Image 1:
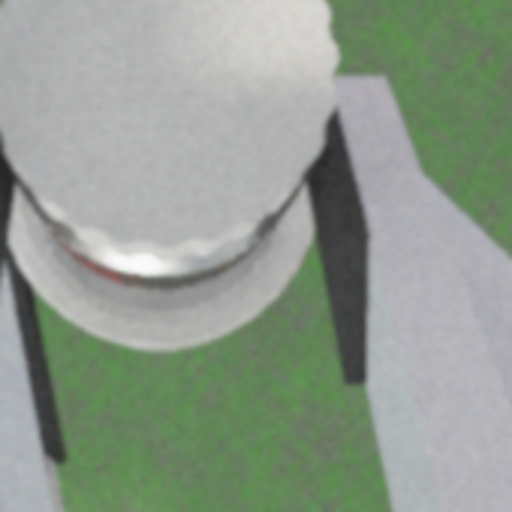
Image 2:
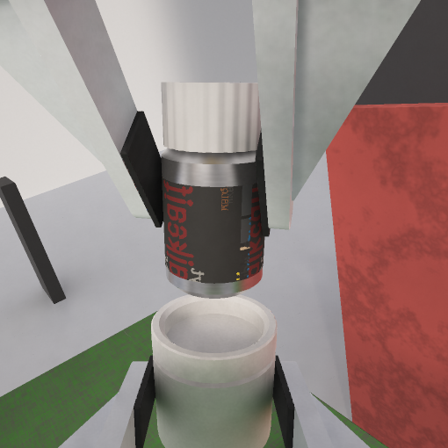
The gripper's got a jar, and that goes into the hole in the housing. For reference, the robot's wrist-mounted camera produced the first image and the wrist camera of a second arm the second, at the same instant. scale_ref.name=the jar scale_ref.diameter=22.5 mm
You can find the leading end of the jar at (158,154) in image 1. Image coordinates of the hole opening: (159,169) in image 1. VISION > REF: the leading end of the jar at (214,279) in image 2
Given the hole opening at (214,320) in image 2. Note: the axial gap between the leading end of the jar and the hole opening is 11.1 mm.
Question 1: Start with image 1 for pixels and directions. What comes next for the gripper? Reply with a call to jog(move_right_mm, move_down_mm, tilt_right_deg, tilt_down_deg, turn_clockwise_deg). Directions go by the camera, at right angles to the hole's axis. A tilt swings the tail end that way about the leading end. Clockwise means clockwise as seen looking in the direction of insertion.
jog(0.0, 0.0, 0, 0, 0)
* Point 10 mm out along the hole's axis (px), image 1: (158,155)
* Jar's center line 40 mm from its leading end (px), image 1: (161,69)
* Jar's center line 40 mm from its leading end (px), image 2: (215,99)
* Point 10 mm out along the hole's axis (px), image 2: (214,283)
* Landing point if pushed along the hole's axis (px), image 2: (214,320)
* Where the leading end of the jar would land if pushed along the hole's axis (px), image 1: (159,170)
